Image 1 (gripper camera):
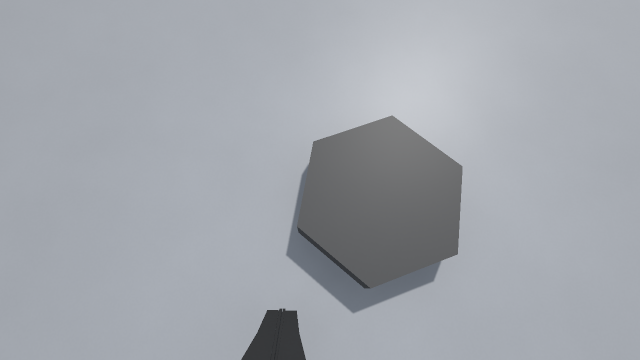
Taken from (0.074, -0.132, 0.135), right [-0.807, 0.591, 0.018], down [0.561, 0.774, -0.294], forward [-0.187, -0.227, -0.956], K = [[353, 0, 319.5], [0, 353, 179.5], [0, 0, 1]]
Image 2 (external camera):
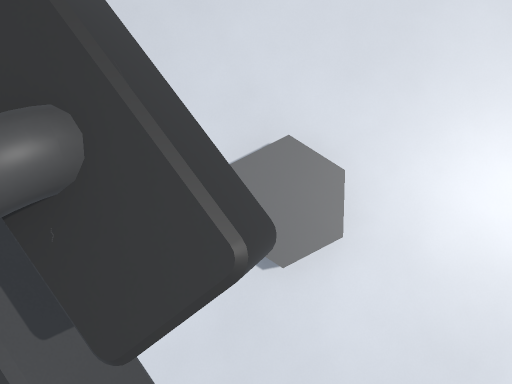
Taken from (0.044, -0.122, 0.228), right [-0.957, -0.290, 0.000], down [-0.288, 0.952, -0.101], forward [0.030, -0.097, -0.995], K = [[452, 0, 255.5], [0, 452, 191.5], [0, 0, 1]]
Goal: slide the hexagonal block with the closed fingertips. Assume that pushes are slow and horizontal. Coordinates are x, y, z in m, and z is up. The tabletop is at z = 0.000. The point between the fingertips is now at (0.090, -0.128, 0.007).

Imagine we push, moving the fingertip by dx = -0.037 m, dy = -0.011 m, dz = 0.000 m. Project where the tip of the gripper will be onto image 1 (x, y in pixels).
(350, 235)

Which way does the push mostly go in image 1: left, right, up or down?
up

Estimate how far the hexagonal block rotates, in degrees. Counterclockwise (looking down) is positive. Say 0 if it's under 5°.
0
